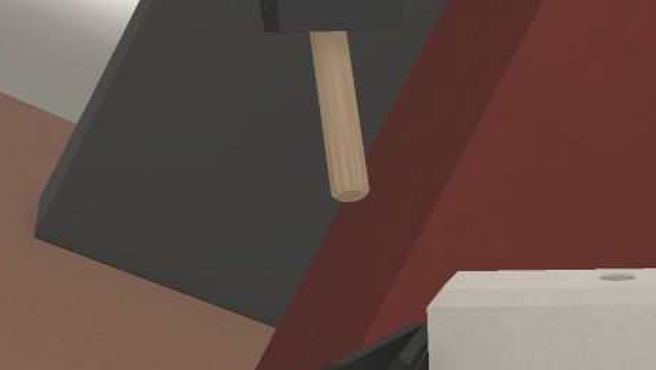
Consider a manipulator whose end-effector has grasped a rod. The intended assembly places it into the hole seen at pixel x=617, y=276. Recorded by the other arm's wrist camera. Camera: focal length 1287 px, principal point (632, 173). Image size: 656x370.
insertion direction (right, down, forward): [0.02, 0.99, 0.12]
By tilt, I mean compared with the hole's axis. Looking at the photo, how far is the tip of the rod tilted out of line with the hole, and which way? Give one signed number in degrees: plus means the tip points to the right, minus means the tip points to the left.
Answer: 7.9°
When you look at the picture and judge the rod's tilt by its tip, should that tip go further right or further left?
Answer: The tip should go further left.
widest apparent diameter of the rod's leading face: 29 px
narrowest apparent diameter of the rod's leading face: 11 px
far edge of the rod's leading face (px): (353, 201)
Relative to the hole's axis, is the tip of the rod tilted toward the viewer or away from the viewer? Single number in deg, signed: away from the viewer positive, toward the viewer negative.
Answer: -29.5
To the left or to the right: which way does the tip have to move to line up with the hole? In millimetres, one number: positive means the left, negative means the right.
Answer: -31
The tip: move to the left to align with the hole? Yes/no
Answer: no
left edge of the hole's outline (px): (599, 277)
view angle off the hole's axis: 78.8°
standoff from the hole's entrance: 12 mm
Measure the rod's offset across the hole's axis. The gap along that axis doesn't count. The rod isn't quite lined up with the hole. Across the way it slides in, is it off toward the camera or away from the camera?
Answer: toward
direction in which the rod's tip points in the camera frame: [0.21, 0.91, -0.37]
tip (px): (351, 196)
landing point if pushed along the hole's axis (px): (355, 301)
